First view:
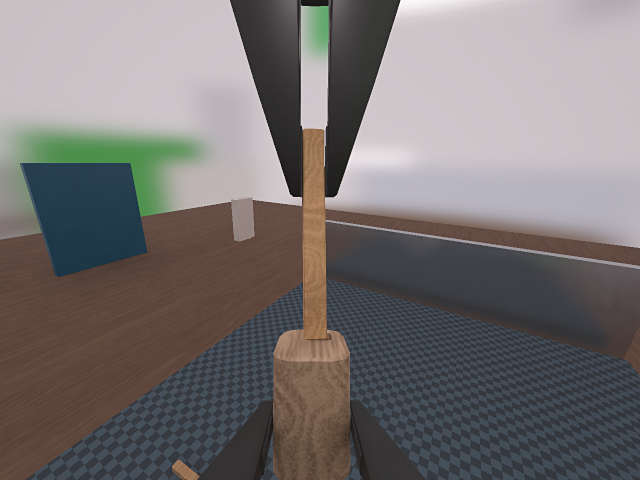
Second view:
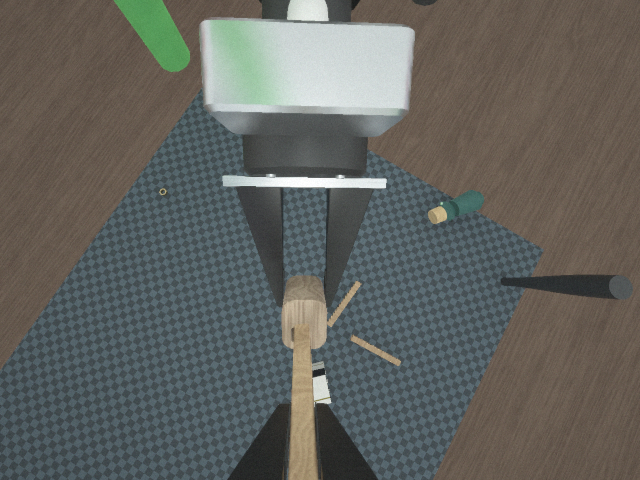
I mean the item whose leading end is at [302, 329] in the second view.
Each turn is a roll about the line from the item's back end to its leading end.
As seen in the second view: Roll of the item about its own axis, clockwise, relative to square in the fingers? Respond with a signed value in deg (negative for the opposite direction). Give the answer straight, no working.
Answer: -6
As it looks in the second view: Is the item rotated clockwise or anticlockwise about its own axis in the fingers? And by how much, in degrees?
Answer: Anticlockwise, 6°
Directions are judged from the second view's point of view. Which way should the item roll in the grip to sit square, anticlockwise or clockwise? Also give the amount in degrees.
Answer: Clockwise, 6°
